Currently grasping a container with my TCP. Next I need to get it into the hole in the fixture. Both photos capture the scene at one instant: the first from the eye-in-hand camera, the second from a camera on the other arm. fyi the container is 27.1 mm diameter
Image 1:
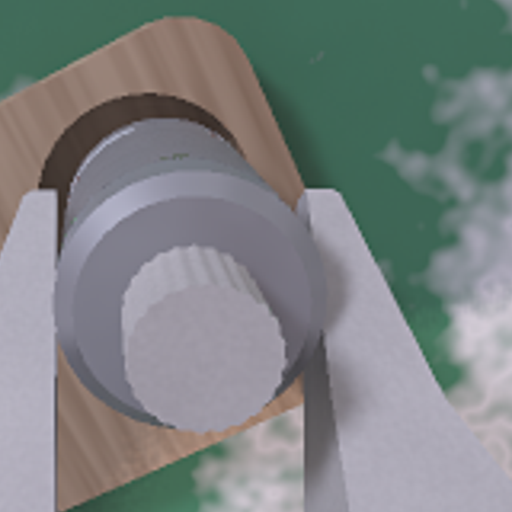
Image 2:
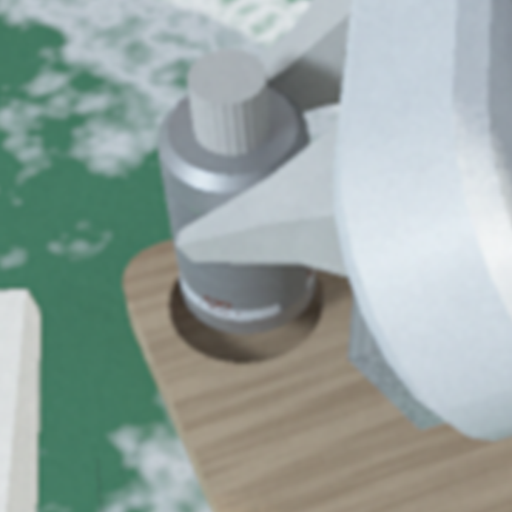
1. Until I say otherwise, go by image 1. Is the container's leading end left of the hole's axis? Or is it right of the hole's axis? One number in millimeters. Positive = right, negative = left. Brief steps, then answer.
Leading end at (160, 210), hole at (145, 203)
Gap along the axis ≈ 2.1 mm
Pushed straight in, it lands at (159, 207)
Its miss has a component of 14.6 px right
Scale that way ≈ 6.78 px/mm
Offset = 14.6 / 6.78 = 2.2 mm
=> 2.2
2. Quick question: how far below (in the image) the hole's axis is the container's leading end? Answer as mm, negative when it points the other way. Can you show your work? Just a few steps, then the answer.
Leading end at (160, 210), hole at (145, 203)
Gap along the axis ≈ 2.1 mm
Pushed straight in, it lands at (159, 207)
Its miss has a component of 3.9 px down in the image
Scale that way ≈ 6.65 px/mm
Offset = 3.9 / 6.65 = 0.6 mm
=> 0.6
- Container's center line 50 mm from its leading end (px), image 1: (196, 332)
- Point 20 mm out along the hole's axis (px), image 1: (156, 237)
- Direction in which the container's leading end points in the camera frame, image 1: [0.03, -0.31, 0.95]
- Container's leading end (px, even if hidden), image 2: (249, 286)
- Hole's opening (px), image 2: (246, 301)
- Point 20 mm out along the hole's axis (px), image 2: (239, 234)
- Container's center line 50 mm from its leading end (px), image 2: (230, 105)
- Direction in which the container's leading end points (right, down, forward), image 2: [0.02, 0.53, 0.85]
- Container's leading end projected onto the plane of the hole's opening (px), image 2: (250, 293)
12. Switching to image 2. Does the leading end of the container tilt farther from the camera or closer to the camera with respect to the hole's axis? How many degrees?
Farther, 1 deg
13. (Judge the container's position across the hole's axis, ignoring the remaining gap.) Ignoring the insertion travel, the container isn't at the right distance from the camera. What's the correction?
Bring it closer to the camera.
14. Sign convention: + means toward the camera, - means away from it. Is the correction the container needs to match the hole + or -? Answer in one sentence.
The correction is +.
